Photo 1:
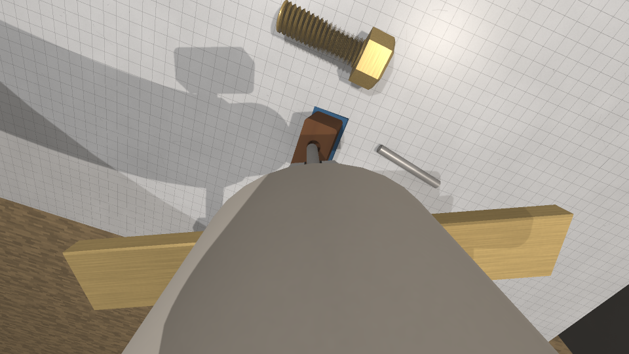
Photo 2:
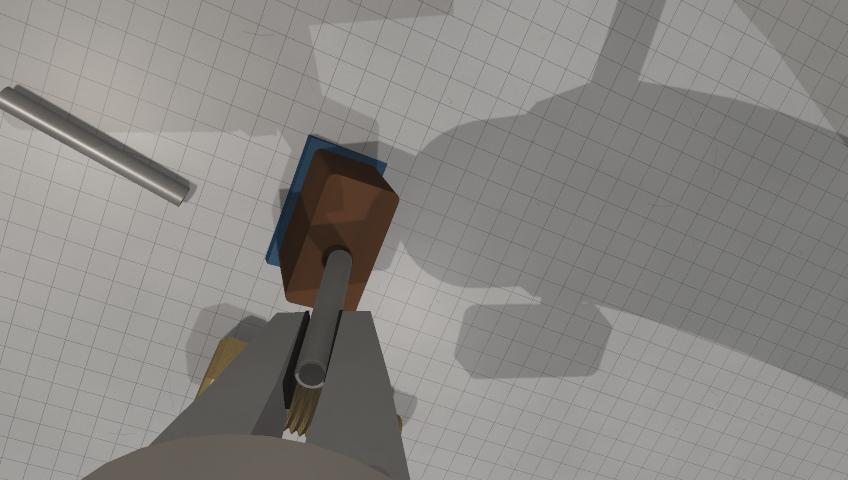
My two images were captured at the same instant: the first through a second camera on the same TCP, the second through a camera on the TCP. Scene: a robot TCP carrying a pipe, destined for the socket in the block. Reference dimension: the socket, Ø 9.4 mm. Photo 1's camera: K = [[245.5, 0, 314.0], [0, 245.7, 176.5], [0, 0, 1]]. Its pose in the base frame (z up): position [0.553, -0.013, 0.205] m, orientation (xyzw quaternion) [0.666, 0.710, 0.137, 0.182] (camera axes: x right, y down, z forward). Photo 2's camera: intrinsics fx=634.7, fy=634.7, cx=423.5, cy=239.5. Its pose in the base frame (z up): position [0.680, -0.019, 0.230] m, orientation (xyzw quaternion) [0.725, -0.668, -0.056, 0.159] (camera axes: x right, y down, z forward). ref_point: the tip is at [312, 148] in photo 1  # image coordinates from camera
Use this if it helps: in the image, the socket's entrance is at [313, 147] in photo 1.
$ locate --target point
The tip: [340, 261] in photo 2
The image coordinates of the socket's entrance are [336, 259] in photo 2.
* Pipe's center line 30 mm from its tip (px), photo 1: [313, 162]
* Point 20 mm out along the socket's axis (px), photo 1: [306, 155]
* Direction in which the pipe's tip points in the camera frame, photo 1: [-0.03, -0.37, 0.93]
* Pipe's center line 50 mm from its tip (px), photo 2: [319, 343]
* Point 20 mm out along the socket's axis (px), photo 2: [347, 285]
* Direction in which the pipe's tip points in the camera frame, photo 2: [-0.02, -0.37, 0.93]
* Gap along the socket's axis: 2 mm
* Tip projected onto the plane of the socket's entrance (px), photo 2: [338, 258]
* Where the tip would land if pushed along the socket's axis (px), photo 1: [312, 147]

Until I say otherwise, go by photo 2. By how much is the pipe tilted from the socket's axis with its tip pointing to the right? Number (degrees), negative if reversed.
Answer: 14

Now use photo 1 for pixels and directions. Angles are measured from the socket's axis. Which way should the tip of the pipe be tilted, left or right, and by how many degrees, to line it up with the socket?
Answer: Right, 14 degrees

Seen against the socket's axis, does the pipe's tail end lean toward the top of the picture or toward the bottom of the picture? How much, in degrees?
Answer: Up, 1 degree
